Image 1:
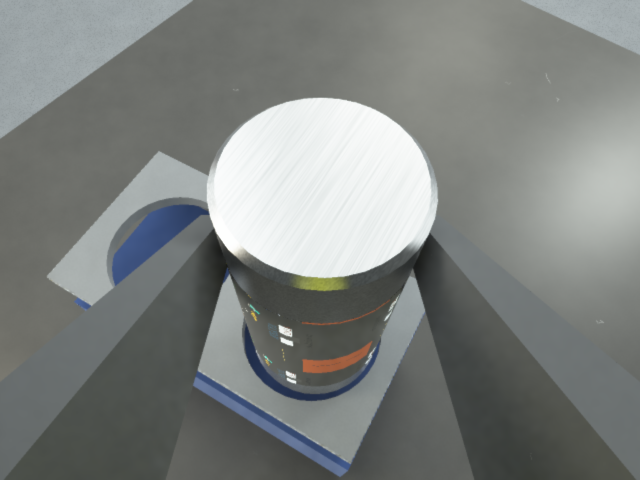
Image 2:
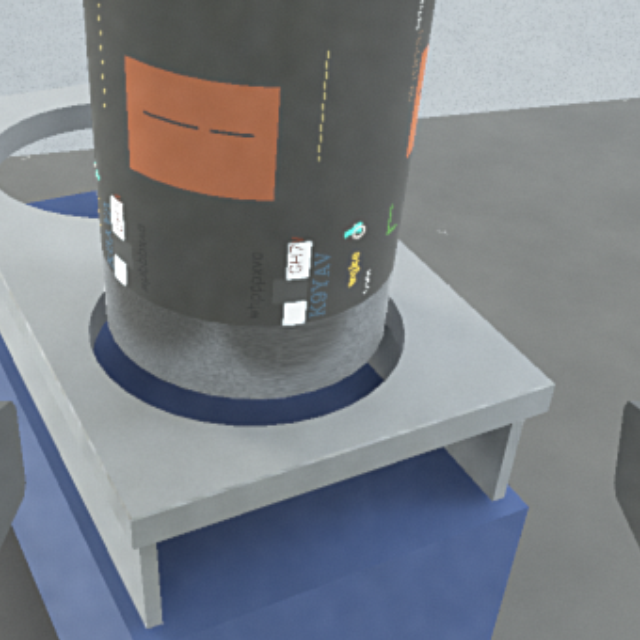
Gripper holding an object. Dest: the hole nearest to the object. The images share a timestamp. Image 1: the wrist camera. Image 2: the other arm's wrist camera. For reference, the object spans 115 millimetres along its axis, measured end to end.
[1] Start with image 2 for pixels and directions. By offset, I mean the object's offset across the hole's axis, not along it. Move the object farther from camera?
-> Yes
